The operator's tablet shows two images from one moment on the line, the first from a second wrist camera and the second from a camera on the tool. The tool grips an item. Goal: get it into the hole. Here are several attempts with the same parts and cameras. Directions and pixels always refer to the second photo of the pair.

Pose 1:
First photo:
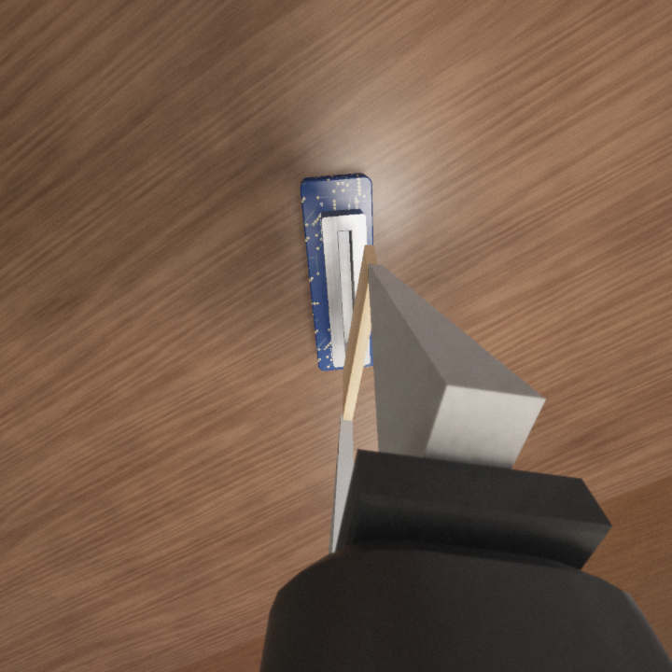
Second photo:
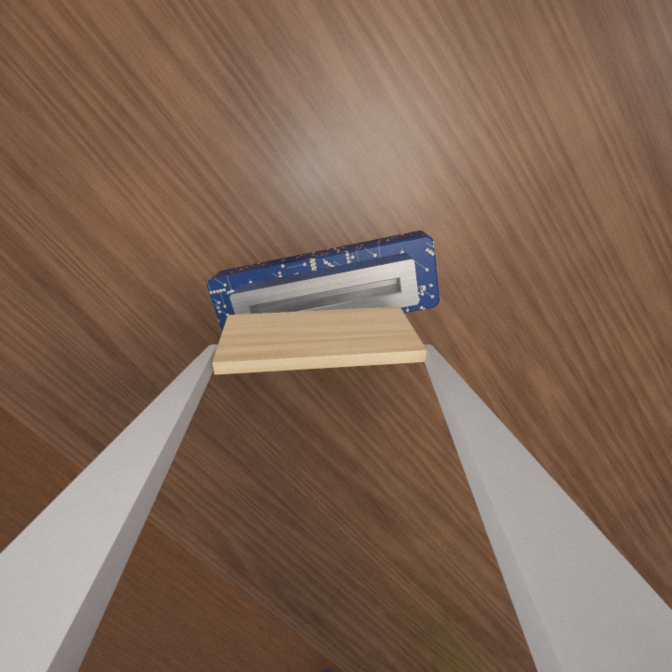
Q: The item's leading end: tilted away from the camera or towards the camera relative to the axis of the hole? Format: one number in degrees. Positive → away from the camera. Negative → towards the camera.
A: -3
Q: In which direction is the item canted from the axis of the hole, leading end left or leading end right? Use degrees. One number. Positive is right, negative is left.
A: -7
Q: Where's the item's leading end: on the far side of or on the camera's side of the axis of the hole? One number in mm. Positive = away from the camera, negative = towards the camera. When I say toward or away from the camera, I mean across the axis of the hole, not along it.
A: -1.1
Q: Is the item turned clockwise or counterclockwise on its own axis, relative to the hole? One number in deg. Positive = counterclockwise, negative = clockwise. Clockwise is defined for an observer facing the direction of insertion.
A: -11
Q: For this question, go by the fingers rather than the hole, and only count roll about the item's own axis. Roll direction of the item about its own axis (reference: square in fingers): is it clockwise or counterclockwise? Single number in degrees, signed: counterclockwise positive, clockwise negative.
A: 1

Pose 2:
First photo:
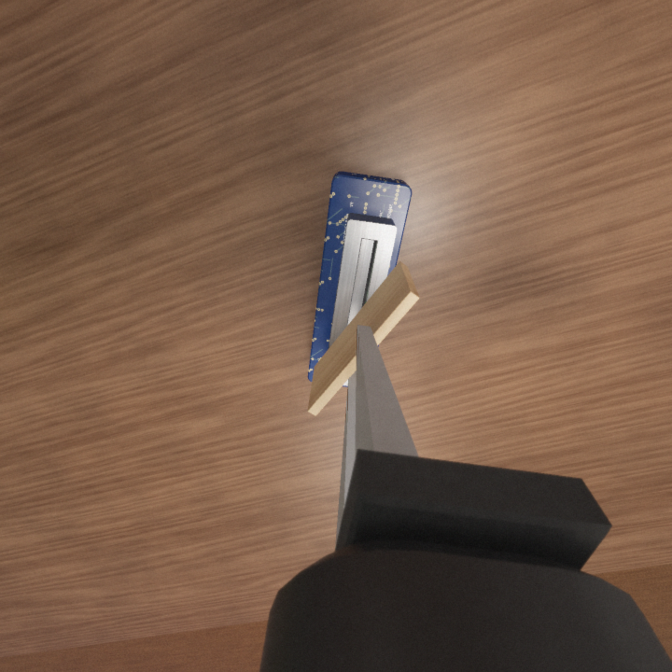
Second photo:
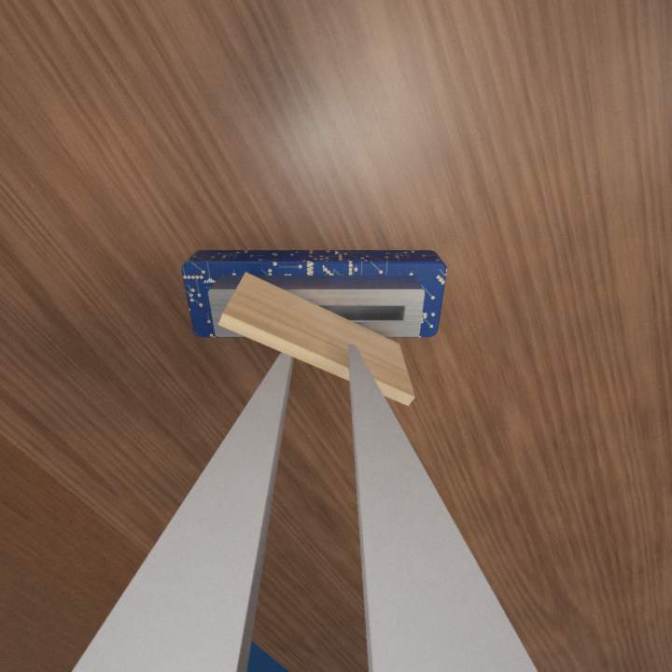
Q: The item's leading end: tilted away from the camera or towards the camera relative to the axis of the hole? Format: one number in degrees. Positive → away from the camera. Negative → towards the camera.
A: 0
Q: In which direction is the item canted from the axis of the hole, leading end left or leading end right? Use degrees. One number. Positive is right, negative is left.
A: 0
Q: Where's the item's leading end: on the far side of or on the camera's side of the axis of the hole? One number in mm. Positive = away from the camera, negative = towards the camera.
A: -1.0
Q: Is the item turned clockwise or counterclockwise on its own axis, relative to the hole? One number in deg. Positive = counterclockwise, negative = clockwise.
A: -27
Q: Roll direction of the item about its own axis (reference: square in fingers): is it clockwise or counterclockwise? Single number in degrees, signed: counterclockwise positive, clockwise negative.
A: -27

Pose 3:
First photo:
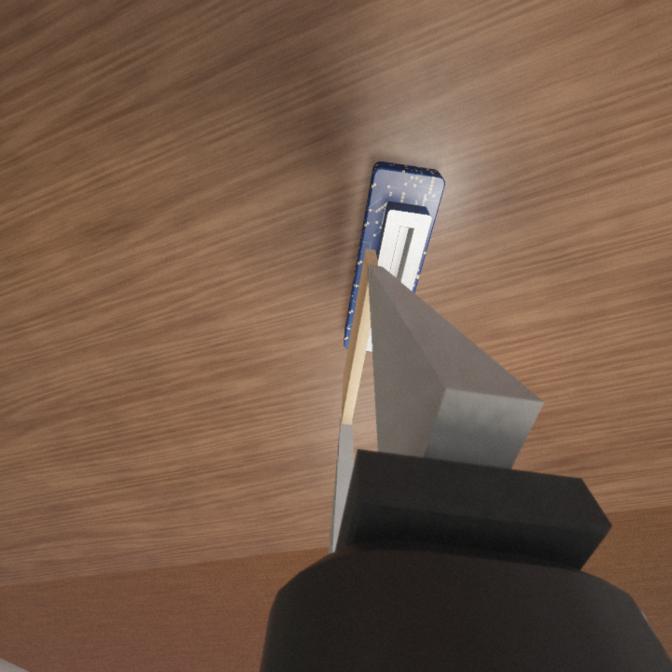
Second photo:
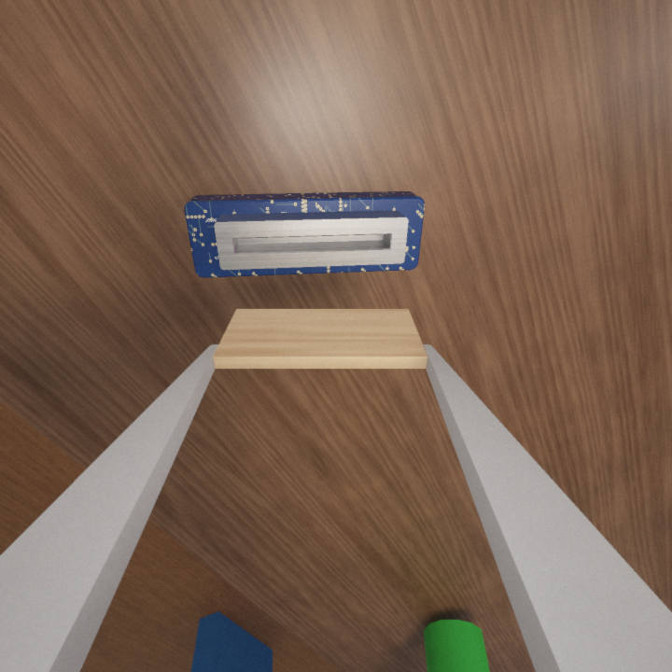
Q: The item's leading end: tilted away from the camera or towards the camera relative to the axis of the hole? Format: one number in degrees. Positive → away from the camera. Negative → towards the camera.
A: 1
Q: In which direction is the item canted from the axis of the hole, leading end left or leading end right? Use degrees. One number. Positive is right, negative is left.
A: 6
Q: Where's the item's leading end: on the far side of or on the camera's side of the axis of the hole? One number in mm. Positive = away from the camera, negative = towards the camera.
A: 18.1
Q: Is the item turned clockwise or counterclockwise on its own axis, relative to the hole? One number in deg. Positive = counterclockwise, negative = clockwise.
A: 0
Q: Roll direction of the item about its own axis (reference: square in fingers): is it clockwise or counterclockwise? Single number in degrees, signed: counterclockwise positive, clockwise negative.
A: 0

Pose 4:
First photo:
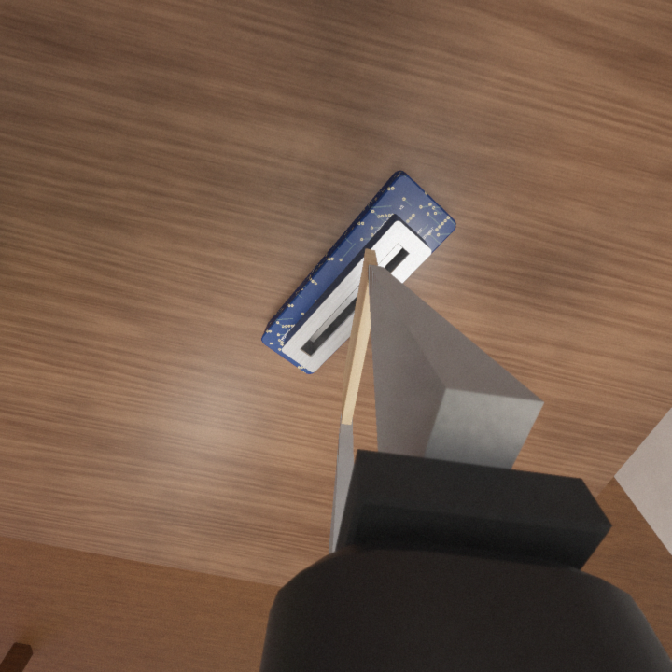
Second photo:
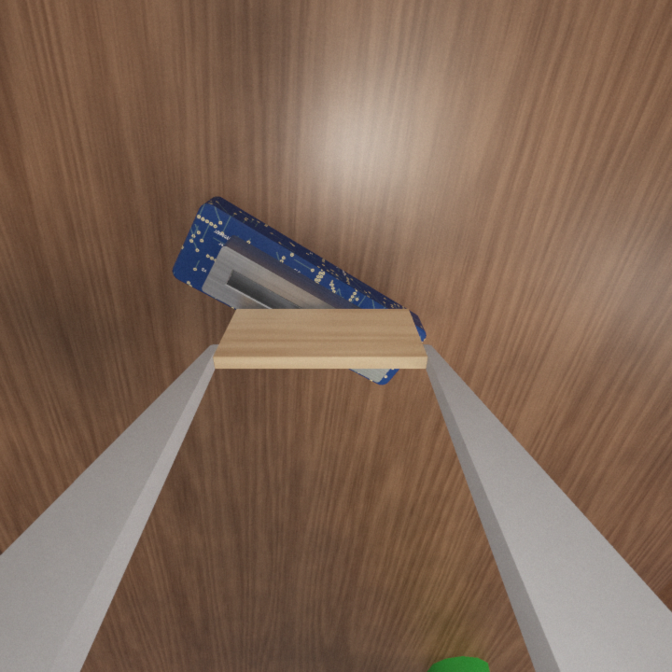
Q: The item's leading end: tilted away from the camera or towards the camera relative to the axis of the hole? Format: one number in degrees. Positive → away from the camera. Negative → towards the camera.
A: 0
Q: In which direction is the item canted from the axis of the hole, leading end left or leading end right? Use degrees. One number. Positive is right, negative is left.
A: 0
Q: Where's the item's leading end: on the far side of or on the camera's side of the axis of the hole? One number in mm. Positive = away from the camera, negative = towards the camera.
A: -4.6
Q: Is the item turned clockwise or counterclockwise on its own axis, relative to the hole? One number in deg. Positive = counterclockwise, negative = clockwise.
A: 32
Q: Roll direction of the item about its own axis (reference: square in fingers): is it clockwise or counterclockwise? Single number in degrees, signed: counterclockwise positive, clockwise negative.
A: 0
